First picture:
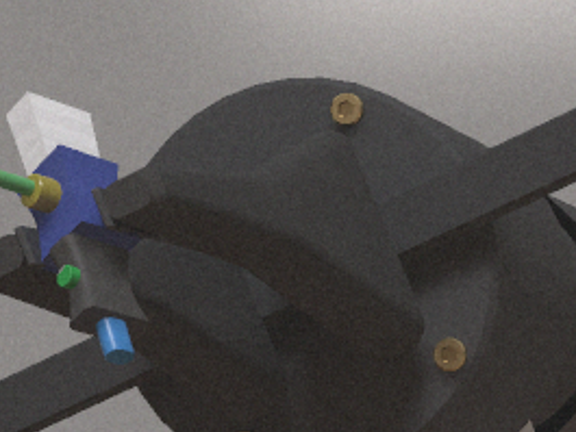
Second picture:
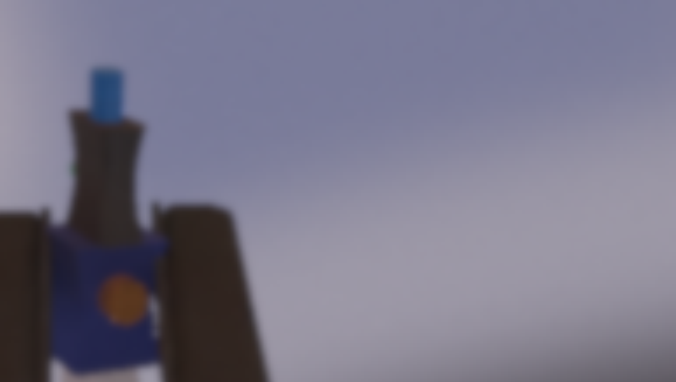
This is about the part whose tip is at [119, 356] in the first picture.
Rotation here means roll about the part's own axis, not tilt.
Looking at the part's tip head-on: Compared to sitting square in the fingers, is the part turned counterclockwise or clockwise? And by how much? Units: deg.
counterclockwise, 23°
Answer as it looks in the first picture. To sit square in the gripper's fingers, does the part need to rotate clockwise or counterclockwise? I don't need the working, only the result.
clockwise
